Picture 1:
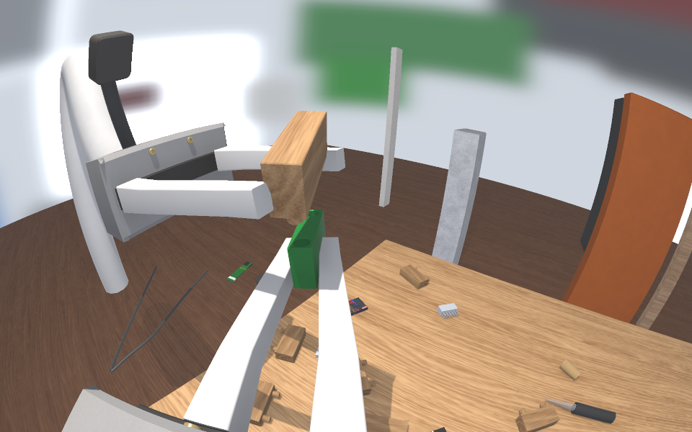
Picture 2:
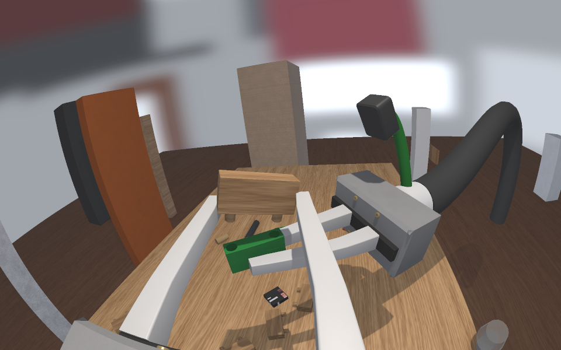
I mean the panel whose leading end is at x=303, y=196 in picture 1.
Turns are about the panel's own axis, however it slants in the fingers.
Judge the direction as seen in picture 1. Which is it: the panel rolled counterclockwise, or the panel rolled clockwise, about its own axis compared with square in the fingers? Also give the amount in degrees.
counterclockwise, 21°

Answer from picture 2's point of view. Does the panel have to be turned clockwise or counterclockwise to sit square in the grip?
clockwise

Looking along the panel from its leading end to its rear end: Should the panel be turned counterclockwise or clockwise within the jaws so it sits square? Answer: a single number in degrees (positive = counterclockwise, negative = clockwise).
21

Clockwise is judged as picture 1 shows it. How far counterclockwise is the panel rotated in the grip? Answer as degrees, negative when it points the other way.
21
